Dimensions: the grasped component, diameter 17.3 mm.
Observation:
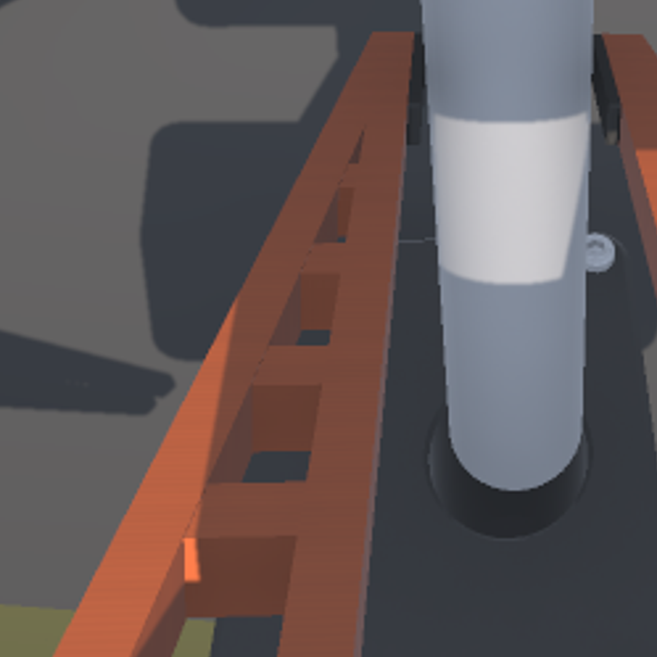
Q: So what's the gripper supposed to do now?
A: It's lined up and straight, so push it straight in.
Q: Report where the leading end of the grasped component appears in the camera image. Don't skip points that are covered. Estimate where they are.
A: x=515, y=429
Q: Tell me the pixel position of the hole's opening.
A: x=508, y=450
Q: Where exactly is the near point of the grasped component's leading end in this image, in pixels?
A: x=517, y=483
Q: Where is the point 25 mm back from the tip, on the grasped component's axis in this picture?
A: x=513, y=306
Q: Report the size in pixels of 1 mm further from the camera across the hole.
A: 7.5
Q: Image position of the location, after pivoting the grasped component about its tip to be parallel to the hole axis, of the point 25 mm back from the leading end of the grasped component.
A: x=513, y=306
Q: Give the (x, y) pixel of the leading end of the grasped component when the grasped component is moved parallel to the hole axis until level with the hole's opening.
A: x=516, y=459
